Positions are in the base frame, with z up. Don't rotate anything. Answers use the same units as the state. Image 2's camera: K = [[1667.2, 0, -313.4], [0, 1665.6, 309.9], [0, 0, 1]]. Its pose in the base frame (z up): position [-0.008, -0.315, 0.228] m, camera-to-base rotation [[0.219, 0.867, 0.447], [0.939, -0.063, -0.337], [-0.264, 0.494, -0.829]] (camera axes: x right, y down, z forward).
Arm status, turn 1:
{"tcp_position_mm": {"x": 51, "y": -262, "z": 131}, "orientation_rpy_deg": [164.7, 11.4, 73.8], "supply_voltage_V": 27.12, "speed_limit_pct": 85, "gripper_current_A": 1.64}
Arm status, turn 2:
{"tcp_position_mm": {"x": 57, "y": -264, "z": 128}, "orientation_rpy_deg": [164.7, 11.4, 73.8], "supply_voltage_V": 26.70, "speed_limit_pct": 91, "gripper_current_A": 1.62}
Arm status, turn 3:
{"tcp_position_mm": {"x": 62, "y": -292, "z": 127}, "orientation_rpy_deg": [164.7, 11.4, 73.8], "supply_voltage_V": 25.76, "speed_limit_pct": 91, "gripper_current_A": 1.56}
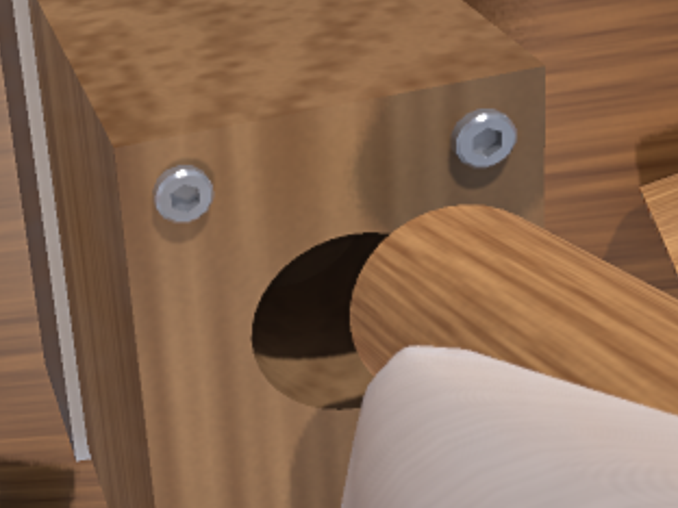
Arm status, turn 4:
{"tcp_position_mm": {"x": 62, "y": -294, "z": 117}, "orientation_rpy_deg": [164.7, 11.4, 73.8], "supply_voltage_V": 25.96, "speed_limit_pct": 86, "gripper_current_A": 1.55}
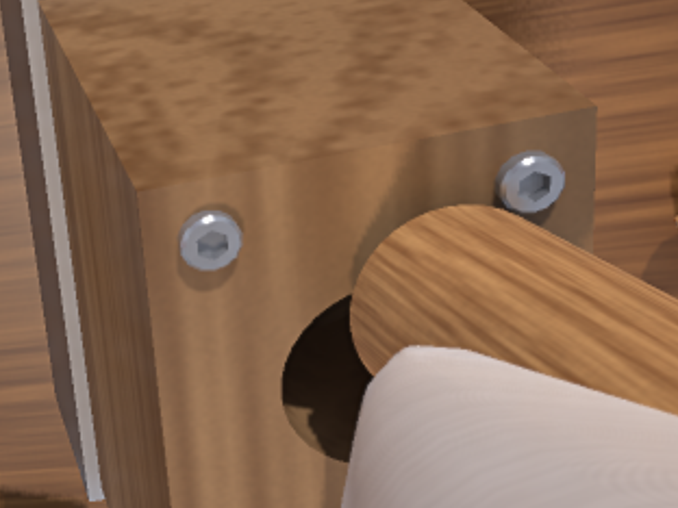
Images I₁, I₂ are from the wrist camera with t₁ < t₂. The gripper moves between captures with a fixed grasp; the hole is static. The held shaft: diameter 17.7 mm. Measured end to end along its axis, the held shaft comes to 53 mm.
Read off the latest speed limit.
86%

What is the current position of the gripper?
{"x": 62, "y": -294, "z": 117}
